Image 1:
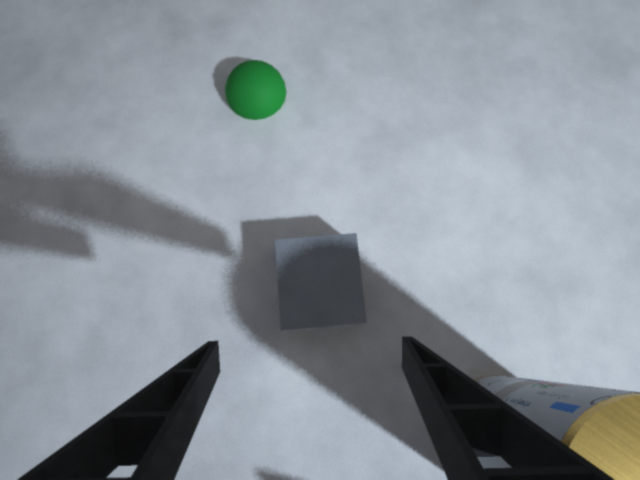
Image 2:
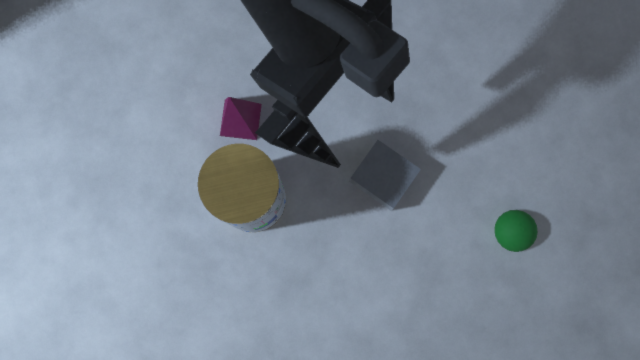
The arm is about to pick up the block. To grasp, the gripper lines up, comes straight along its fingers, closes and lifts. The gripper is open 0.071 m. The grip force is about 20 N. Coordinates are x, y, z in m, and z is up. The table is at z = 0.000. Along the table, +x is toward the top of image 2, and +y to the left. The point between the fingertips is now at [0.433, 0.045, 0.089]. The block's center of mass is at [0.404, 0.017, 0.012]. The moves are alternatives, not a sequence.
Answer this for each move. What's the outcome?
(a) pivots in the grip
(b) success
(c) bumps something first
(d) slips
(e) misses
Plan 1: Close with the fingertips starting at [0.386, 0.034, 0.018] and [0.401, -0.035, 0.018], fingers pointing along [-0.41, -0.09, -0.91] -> c
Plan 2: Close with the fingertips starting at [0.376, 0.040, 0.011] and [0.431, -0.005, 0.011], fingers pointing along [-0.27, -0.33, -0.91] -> b
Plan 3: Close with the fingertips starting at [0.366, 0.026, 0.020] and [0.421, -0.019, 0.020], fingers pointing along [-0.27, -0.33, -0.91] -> b
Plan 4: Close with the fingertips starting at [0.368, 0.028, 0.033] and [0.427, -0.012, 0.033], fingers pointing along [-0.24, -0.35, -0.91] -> e
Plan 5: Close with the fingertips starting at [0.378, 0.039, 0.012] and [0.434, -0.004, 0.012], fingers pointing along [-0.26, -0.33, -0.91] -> b
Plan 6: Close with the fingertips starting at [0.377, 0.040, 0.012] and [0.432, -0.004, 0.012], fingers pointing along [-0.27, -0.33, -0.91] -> b
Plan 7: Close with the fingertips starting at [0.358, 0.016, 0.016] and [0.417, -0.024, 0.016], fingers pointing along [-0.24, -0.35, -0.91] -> b
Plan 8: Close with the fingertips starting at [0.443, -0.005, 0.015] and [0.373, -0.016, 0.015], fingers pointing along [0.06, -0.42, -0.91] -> d
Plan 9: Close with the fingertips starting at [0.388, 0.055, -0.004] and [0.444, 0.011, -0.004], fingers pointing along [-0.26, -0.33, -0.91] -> c
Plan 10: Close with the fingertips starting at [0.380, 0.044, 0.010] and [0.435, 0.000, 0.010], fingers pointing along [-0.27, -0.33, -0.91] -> b
